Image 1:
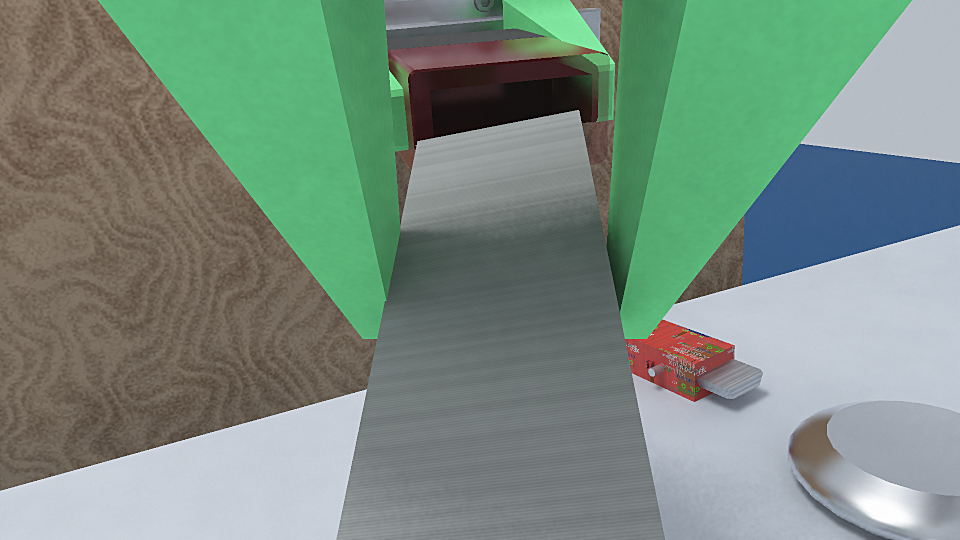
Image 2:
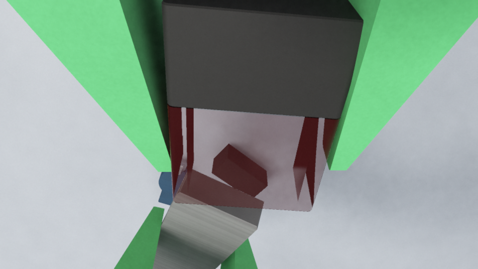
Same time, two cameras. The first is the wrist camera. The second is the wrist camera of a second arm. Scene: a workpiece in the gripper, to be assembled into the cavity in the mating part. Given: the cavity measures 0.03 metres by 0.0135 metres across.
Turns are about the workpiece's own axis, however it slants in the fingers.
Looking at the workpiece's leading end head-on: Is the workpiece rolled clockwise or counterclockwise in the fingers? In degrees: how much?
11 degrees clockwise
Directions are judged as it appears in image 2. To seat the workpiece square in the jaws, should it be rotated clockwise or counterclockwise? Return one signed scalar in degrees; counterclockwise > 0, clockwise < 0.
11
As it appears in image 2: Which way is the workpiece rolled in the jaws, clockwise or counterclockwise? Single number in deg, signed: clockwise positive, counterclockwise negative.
11
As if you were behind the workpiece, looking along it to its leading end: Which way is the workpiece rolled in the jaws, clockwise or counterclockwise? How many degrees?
11 degrees counterclockwise
